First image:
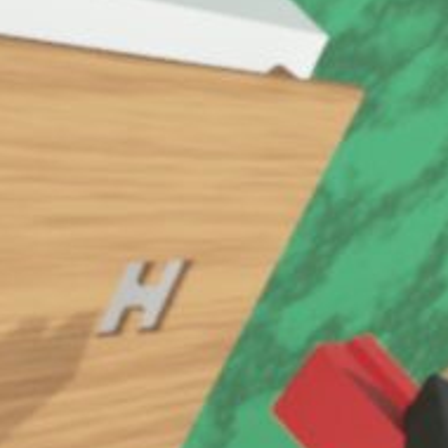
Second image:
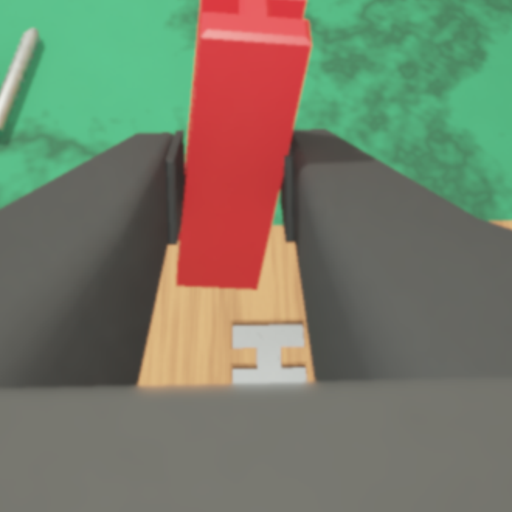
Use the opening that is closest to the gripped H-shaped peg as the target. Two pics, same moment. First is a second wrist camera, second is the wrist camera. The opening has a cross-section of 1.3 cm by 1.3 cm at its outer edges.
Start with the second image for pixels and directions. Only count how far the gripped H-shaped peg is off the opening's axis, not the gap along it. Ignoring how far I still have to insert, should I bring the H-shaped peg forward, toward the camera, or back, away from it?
I should bring it forward.
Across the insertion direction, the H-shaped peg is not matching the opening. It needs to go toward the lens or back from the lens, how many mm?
Toward the lens, 4.1 mm.
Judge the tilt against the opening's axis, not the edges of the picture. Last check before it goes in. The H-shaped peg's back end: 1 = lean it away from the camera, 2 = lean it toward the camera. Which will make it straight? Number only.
2
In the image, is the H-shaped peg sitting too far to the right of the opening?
No
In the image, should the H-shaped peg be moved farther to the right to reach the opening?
Yes
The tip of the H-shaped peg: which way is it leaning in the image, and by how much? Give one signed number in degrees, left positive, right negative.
7°
